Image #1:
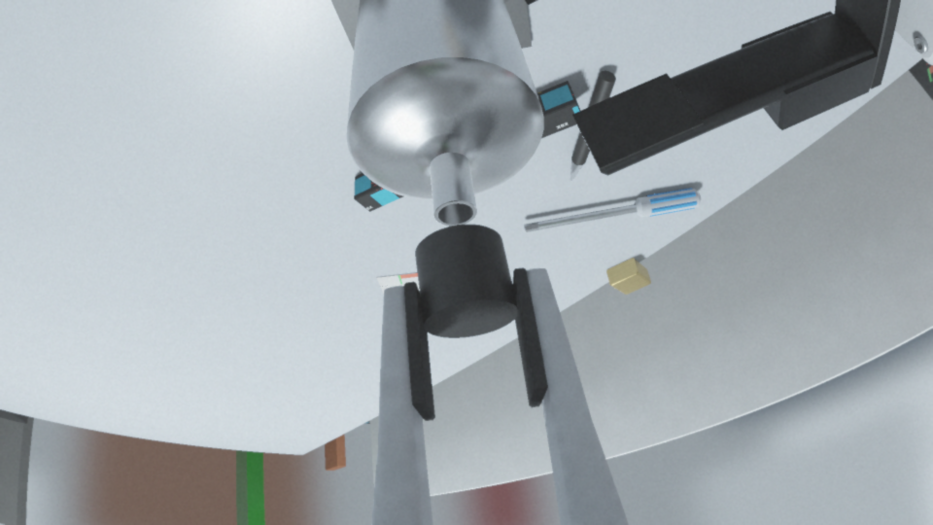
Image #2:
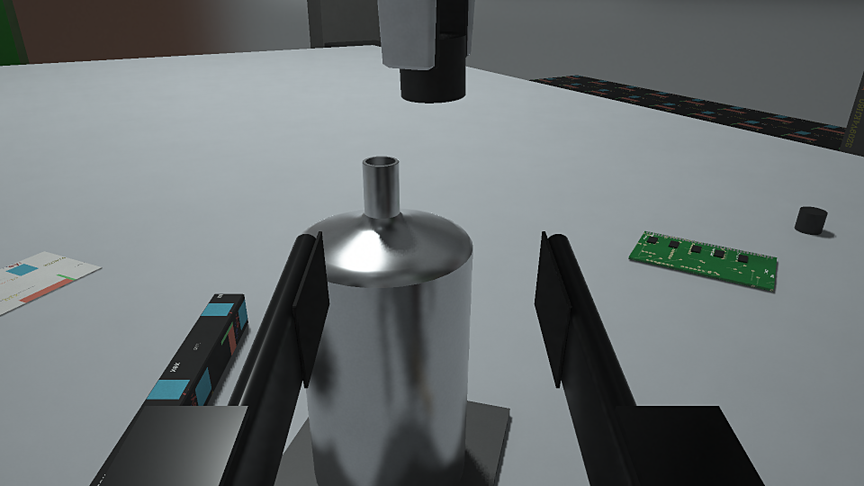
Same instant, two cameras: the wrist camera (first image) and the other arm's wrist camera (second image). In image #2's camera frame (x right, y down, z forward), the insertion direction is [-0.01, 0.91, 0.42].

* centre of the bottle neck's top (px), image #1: (455, 214)
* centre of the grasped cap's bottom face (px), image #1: (458, 248)
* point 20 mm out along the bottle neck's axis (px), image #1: (464, 286)
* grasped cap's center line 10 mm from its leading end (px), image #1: (466, 294)
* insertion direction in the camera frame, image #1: [-0.11, -0.86, 0.50]
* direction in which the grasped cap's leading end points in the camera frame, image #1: [-0.16, -0.87, 0.48]
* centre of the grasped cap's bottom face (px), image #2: (433, 96)
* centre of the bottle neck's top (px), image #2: (380, 161)
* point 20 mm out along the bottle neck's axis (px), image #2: (378, 91)
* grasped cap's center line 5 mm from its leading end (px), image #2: (432, 76)
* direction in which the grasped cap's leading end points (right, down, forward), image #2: [0.03, 0.89, 0.45]
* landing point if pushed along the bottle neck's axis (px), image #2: (432, 168)
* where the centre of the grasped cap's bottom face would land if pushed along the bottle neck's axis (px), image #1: (449, 170)
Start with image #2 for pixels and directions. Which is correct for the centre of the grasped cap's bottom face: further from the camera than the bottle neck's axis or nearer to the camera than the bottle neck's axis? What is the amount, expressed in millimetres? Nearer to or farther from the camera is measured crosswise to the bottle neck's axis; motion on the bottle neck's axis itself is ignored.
nearer, 7.0 mm
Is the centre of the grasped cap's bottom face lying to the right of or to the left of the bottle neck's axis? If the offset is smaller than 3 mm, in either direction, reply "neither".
right
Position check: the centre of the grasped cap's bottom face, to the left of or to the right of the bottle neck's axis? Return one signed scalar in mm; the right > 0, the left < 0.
14.9
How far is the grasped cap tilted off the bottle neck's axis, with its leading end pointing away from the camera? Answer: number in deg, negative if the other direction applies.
2
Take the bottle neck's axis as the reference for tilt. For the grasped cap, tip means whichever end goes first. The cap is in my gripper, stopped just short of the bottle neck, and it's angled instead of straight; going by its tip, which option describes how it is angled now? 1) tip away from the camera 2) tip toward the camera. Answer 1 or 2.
1
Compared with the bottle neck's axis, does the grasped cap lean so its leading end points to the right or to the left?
right
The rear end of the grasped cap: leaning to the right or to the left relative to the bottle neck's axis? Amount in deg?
left, 2°
